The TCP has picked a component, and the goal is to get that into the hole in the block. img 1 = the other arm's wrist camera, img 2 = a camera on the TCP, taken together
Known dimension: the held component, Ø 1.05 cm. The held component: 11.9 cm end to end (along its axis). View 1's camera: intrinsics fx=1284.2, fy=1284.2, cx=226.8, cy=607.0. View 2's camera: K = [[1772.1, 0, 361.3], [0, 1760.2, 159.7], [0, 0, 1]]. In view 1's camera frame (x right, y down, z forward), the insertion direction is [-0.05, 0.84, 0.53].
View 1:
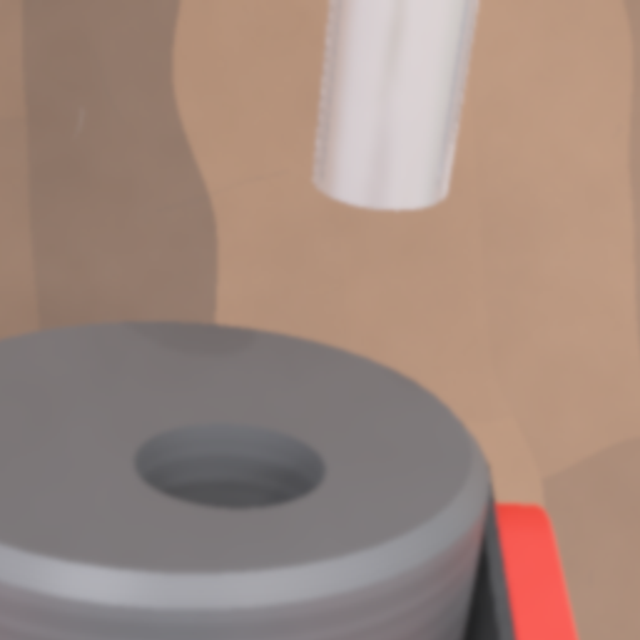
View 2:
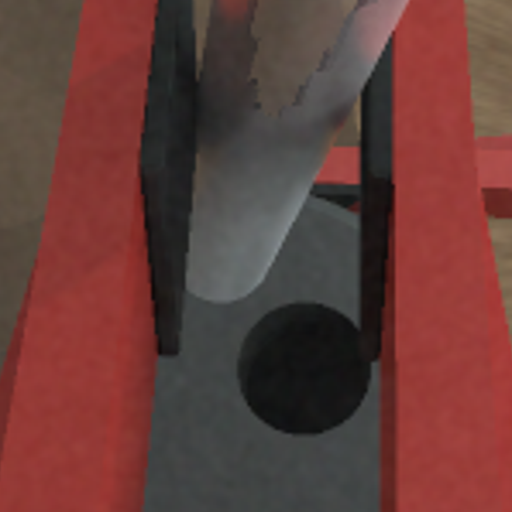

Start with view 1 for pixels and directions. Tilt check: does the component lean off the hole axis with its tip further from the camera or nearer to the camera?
further

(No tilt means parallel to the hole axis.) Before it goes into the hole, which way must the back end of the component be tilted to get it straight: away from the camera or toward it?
The back end must be tilted 6° away from the camera.

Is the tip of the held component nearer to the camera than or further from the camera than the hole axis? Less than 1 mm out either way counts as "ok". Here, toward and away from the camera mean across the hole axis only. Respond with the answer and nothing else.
further

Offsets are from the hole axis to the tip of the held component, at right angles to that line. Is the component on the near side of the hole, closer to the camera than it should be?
No

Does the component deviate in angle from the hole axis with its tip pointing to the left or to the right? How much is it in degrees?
left, 1°
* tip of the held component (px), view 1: [379, 184]
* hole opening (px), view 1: [229, 463]
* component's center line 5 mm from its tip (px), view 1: [388, 118]
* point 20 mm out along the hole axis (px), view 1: [244, 214]
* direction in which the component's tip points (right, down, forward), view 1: [-0.05, 0.78, 0.62]
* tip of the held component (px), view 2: [221, 253]
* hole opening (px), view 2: [304, 368]
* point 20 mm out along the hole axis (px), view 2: [303, 351]
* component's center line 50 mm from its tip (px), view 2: [255, 150]
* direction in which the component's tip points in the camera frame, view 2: [-0.13, 0.21, 0.97]
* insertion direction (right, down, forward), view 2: [-0.03, 0.21, 0.98]
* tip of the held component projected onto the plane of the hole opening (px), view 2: [230, 280]
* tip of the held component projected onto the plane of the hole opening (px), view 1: [352, 427]

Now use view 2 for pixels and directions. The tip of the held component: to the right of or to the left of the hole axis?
left
